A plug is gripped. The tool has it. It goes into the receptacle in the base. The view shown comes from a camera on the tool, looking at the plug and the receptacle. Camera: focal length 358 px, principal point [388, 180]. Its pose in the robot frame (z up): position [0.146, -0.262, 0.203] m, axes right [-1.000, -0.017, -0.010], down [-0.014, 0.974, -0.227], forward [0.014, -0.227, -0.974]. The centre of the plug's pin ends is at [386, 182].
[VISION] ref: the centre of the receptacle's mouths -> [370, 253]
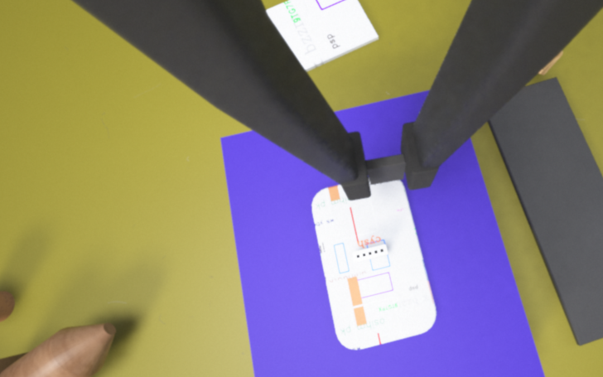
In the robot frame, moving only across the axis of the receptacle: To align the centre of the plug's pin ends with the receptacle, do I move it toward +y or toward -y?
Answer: +y
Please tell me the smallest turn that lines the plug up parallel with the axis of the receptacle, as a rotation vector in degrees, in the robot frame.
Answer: [0, 0, 0]
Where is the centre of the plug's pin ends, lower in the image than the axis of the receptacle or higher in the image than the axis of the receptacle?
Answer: higher
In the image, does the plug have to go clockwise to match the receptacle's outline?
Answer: No.
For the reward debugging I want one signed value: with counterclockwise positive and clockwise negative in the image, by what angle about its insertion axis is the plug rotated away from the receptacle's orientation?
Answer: -3°
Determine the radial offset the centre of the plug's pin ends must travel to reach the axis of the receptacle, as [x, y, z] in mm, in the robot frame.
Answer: [6.3, 30.4, 0.0]
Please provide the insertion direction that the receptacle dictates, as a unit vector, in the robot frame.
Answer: [0.00, 0.00, -1.00]
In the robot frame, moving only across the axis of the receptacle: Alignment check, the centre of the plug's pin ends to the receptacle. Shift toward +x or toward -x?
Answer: +x
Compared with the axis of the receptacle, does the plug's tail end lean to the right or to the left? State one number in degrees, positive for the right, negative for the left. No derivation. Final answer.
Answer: 0
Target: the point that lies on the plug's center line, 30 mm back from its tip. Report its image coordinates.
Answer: [385, 163]
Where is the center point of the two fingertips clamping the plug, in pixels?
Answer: [386, 171]
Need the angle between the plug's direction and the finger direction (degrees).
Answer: 2°
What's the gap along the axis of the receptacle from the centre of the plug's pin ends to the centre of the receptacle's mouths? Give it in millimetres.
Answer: Hard to tell when looking along the axis: roughly 0 to 12 mm. A look from the side would help.
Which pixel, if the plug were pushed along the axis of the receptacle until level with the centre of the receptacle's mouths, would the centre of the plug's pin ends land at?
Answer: [386, 182]
